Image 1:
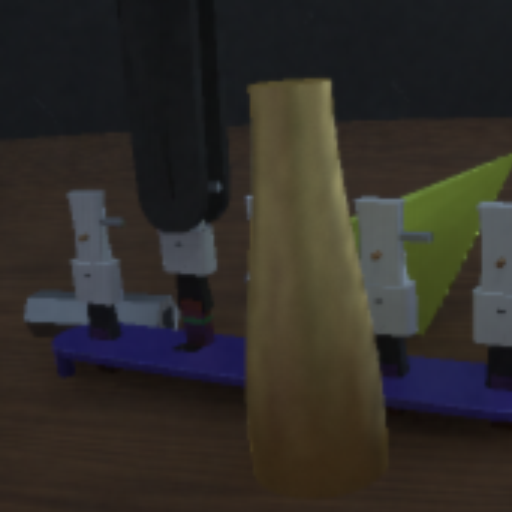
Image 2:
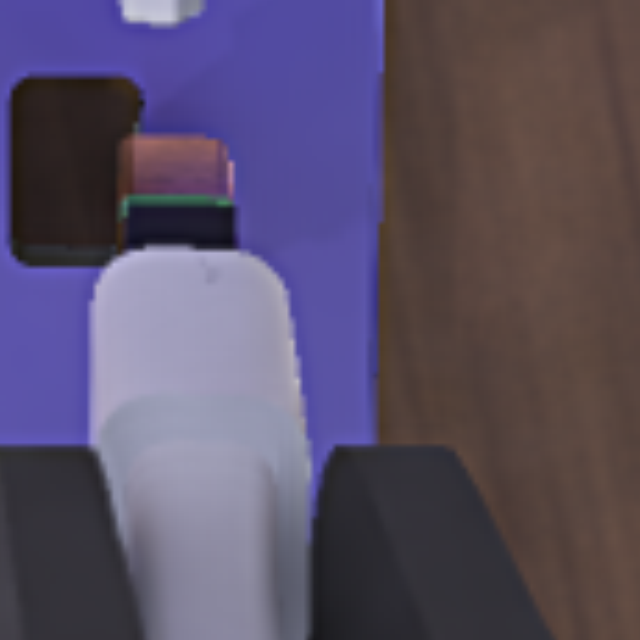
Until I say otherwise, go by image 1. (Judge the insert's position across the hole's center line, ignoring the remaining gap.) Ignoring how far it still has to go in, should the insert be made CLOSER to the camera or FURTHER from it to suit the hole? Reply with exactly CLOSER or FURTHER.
CLOSER
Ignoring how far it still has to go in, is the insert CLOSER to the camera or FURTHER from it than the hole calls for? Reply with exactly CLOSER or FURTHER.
FURTHER
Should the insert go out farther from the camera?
No
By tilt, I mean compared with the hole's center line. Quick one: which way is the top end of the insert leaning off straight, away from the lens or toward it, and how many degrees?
Toward the lens, 4°
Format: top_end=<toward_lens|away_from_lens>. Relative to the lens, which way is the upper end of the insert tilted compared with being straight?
top_end=toward_lens
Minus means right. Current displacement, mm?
-4 mm
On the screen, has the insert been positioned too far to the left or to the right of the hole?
It has been positioned too far to the right.
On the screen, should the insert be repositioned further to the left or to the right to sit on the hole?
It should be repositioned further to the left.
